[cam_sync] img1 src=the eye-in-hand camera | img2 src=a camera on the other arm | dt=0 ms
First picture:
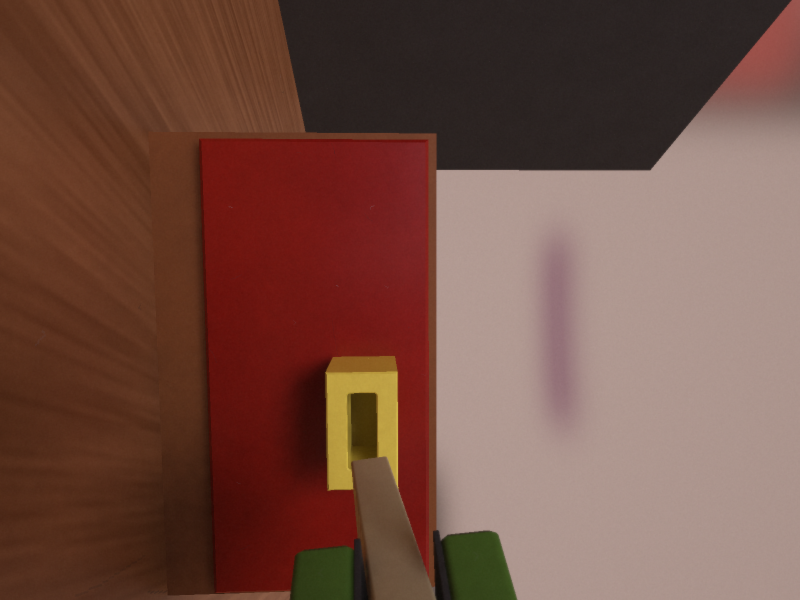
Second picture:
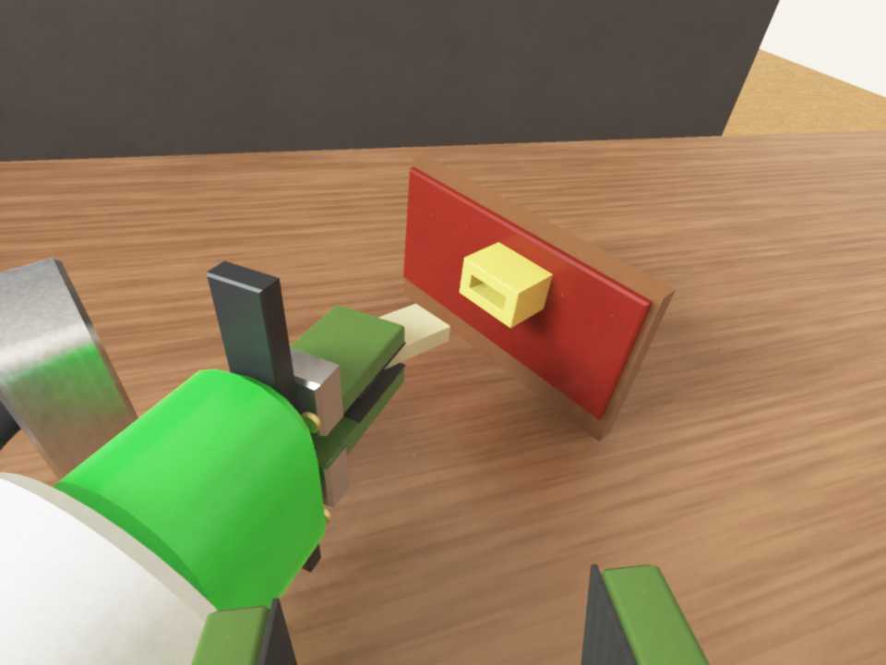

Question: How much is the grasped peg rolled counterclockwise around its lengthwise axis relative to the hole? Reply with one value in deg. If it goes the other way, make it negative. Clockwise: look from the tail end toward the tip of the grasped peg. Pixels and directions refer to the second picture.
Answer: +4

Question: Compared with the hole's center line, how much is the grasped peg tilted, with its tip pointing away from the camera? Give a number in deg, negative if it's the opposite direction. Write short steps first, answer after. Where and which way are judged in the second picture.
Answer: If it were straight, the grasped peg would be seen about 56° from end-on
It's seen about 51° from end-on
Its tail end leans 56 - 51 = 5° towards the camera, so its tip points away from the camera
So: +5

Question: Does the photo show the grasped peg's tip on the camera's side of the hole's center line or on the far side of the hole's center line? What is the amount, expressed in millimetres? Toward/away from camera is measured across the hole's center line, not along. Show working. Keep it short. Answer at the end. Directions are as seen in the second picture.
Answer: The second picture: tip at (431, 322), hole at (486, 292)
The first picture: tip at (373, 508), hole at (362, 431)
Let g be the gap along the axis, d the offset away from the second picture's camera, and s the offset downward in the second picture
s ≈ 0.2 mm
In the second picture it looks 21.2 mm out along the axis: 0.76 g + 0.65 d = 21.2
In the first picture it looks 3.2 mm across the axis (right is positive): -0.83 d - 0.56 s = 3.2
Solving: g = 31.3 mm, d = -4.0 mm
So: camera's side, 4.0 mm

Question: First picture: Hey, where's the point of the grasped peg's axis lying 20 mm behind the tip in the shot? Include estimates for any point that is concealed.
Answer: (389, 579)

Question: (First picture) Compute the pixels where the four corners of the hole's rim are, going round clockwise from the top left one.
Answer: (346, 393), (376, 393), (377, 469), (347, 470)

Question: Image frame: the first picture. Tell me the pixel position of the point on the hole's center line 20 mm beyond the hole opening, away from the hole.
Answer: (358, 466)

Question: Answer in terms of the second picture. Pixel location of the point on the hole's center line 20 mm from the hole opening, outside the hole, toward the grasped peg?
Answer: (448, 312)

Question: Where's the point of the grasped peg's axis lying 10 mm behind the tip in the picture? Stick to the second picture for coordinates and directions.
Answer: (409, 331)

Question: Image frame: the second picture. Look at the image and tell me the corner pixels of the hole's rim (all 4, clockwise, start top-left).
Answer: (471, 274), (505, 297), (502, 311), (468, 288)

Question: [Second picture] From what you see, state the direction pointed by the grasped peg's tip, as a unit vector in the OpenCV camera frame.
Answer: [0.71, -0.30, 0.63]

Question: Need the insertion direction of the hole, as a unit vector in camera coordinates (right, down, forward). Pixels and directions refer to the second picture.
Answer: [0.73, -0.39, 0.57]

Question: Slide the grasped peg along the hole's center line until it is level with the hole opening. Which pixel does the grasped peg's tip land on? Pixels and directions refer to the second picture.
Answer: (493, 290)

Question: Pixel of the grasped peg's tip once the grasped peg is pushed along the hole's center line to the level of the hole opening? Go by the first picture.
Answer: (375, 443)

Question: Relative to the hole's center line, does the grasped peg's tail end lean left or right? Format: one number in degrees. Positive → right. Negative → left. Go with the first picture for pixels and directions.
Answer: +6

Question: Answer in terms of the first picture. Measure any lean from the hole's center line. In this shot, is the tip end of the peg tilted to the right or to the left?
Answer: It's tilted to the left.
